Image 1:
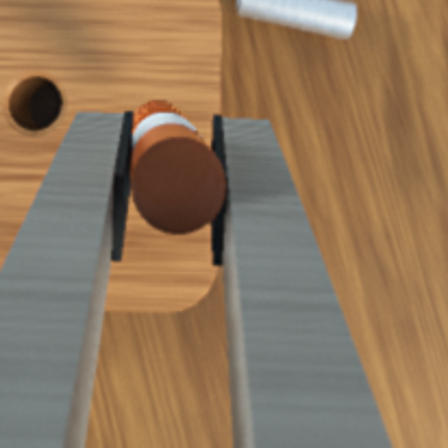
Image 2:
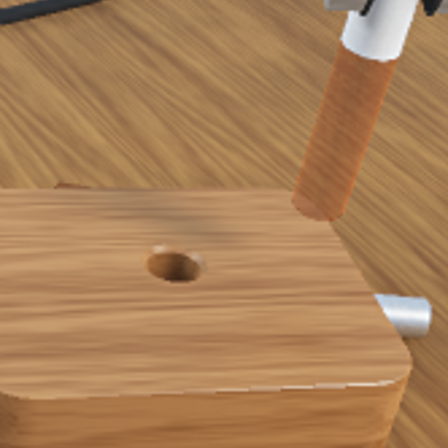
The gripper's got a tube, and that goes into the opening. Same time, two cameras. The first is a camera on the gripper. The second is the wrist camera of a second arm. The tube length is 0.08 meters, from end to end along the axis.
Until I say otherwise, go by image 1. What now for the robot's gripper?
Tilt the tube's back end 5° up in the image, pivoting on its leading end. Shift the tube 29 mm left and 5 mm up in the image. Then push it straight in.
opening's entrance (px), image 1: (34, 103)
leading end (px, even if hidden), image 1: (157, 127)
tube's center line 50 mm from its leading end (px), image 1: (167, 155)
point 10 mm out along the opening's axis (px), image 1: (28, 102)
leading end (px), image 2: (316, 207)
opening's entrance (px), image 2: (173, 263)
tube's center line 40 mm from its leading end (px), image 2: (370, 44)
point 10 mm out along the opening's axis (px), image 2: (180, 225)
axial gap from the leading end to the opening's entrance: 17 mm
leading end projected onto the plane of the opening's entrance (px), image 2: (300, 272)
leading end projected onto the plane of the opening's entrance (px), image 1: (157, 126)
